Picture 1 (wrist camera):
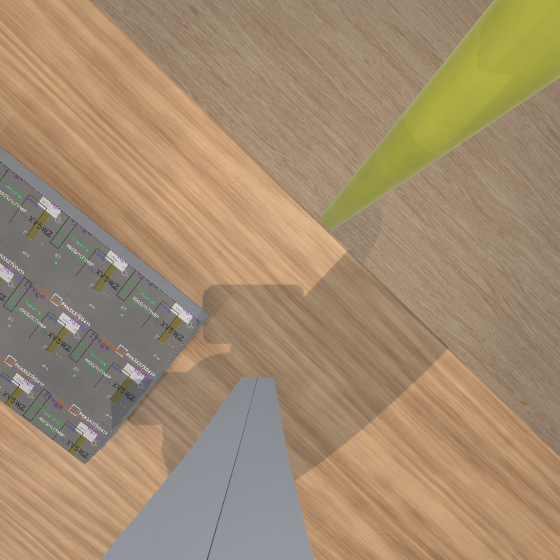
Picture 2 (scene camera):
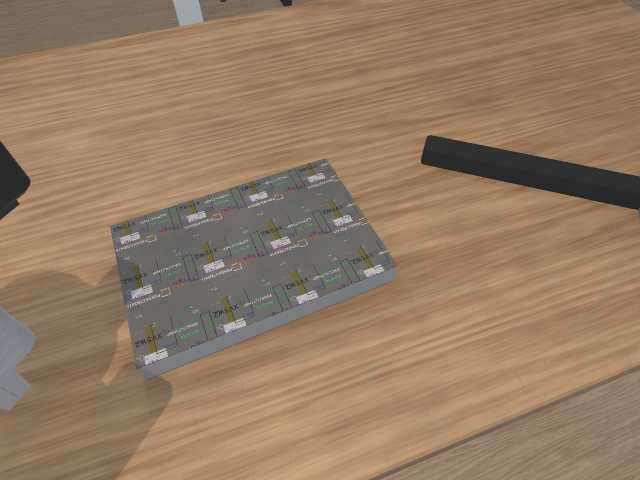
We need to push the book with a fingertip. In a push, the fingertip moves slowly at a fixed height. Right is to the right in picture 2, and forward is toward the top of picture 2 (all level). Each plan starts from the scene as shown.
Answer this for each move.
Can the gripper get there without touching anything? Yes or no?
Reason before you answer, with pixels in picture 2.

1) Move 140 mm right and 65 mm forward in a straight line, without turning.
Path of the gripper's tip: [14, 394] to [302, 280]
Height above the table: 78 mm to 78 mm
Nothing is in the way.
Answer: Yes

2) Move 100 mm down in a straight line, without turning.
Path of the gripper's tip: [14, 394] to [100, 440]
Height above the table: 78 mm to -22 mm
After 79 mm, a finger hits the table at [81, 429].
Answer: No

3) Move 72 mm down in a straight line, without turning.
Path of the gripper's tip: [14, 394] to [81, 430]
Height above the table: 78 mm to 5 mm
Nothing is in the way.
Answer: Yes
